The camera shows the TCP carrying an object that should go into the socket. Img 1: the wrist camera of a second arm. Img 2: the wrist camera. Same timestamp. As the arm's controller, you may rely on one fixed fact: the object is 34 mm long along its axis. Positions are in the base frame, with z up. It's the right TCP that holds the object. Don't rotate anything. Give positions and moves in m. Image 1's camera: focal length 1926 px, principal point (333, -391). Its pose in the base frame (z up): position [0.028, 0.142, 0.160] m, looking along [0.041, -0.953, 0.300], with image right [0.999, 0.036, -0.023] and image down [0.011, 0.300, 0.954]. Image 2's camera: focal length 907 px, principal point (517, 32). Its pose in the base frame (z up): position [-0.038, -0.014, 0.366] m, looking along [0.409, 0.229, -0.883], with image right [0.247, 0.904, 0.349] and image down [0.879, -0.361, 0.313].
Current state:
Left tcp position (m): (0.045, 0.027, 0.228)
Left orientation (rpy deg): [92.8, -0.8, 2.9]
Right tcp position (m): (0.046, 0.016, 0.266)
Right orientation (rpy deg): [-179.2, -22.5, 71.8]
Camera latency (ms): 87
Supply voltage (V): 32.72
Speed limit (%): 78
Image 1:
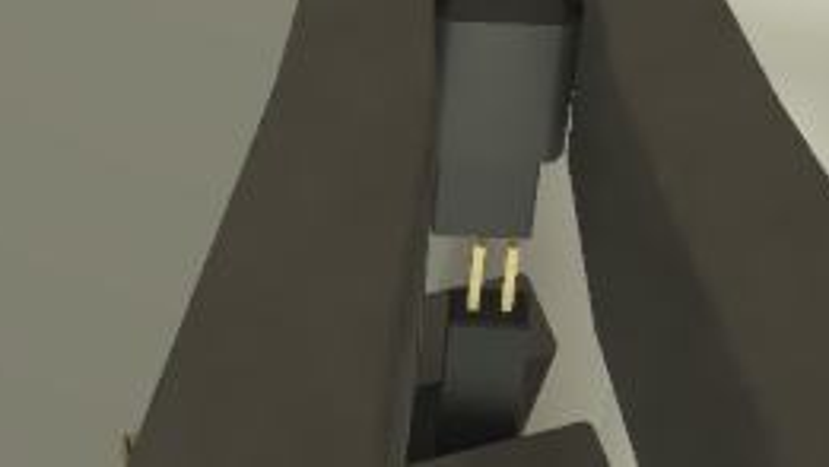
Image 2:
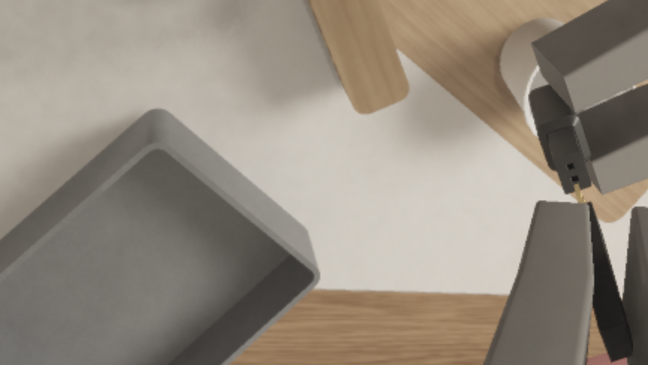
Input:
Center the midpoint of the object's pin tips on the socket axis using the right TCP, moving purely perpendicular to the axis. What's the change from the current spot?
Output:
(-0.001, 0.000, 0.000)
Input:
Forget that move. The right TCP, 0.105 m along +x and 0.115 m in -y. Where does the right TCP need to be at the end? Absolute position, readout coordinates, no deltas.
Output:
(0.151, -0.099, 0.266)
